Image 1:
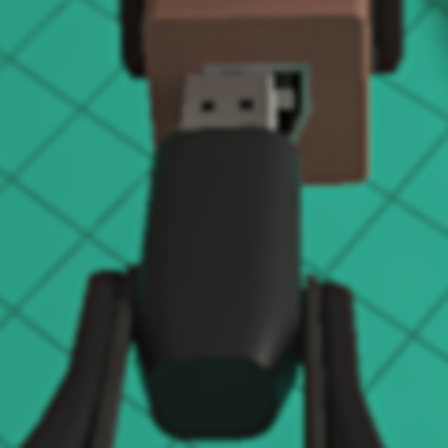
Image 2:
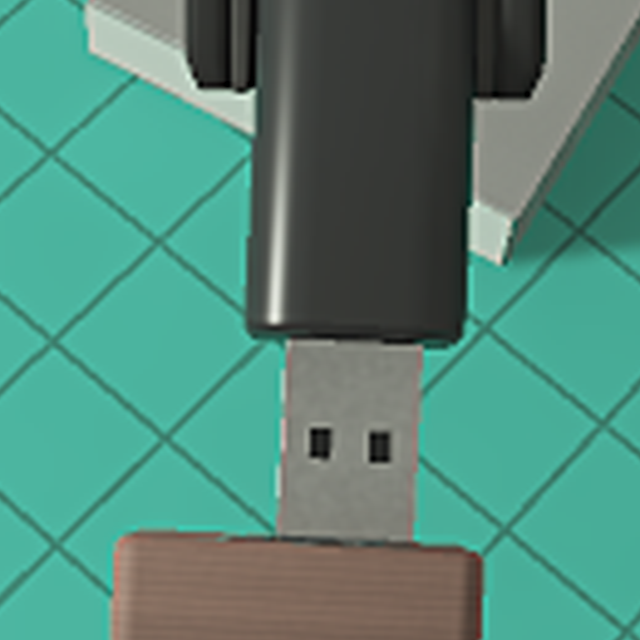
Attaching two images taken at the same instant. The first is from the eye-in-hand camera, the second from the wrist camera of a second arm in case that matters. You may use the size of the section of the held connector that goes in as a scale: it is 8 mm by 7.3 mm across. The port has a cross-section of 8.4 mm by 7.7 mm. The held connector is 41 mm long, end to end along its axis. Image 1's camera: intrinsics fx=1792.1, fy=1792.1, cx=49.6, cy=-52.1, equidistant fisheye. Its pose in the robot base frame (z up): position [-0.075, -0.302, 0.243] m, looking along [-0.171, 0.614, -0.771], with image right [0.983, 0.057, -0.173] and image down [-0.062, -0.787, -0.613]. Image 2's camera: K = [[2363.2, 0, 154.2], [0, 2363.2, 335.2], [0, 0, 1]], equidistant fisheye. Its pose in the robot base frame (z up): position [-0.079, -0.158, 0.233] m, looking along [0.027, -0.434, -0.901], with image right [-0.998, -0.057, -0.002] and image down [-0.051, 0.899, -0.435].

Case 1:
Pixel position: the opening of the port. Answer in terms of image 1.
(258, 104)
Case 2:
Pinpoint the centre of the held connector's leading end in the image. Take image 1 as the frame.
(232, 103)
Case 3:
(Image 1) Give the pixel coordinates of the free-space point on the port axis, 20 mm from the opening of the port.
(253, 236)
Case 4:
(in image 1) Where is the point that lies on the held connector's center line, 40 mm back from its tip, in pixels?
(212, 395)
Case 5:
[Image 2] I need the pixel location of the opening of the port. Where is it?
(300, 540)
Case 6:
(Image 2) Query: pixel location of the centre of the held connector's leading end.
(342, 540)
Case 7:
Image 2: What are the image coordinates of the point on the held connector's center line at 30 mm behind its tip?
(365, 46)
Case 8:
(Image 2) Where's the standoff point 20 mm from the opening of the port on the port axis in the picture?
(317, 210)
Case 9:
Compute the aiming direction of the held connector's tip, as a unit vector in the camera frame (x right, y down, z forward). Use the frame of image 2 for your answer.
[-0.05, 1.00, -0.05]
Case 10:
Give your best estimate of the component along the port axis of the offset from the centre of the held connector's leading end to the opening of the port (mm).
0 mm
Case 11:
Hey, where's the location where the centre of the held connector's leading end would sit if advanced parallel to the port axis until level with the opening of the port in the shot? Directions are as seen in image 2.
(342, 543)
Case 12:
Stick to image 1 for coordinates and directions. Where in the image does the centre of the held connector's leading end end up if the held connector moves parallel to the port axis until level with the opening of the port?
(232, 102)
